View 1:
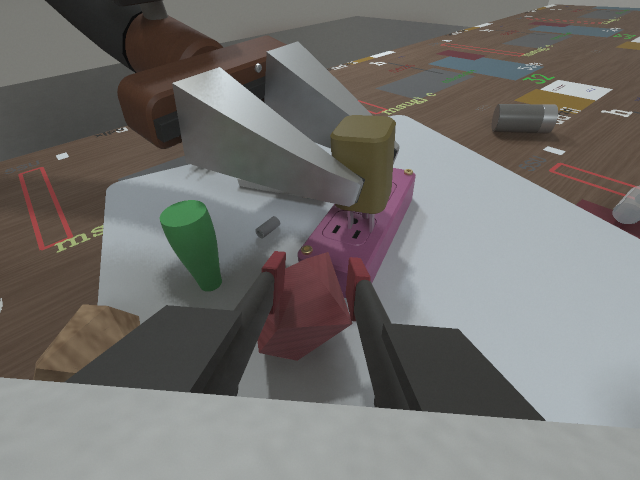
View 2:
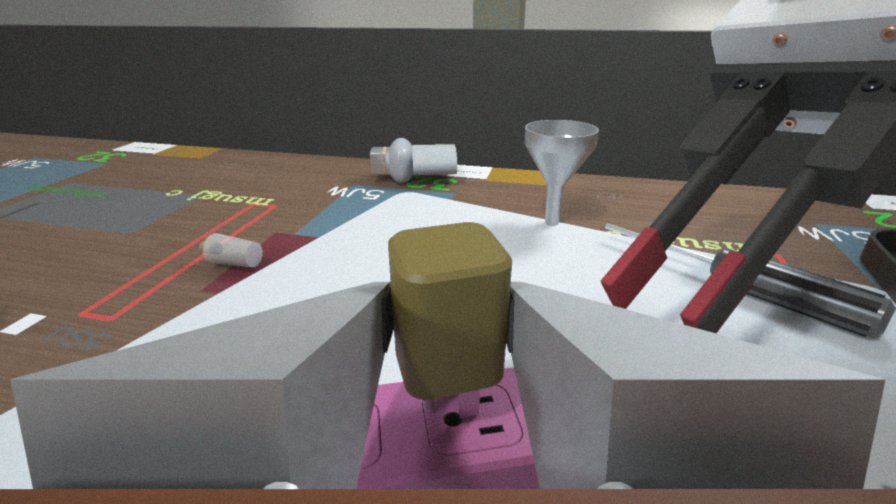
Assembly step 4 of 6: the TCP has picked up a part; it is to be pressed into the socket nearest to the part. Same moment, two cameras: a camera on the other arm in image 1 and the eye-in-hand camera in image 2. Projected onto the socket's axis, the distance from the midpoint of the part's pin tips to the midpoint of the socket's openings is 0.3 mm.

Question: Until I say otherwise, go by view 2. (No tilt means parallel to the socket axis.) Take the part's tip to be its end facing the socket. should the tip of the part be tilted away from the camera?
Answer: no
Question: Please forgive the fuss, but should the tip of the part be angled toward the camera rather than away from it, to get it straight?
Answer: Yes
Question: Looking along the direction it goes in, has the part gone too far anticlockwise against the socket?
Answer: Yes
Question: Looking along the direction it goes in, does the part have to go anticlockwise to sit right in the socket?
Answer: No
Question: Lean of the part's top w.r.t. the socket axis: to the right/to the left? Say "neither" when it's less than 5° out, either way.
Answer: neither
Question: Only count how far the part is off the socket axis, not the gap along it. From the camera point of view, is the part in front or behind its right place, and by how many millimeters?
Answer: Behind, 5.0 mm
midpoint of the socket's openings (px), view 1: (349, 226)
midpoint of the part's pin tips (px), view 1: (363, 222)
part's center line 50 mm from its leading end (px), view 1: (363, 143)
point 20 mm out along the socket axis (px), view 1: (349, 198)
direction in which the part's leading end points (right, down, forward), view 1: [0.08, 0.76, 0.64]
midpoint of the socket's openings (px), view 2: (470, 416)
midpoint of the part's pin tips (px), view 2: (448, 403)
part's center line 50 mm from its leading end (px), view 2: (448, 275)
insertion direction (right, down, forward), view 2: [0.01, 0.88, 0.47]
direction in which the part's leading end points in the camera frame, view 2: [0.00, 0.87, 0.50]
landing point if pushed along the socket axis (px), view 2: (448, 404)
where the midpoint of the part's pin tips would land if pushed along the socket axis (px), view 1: (363, 223)
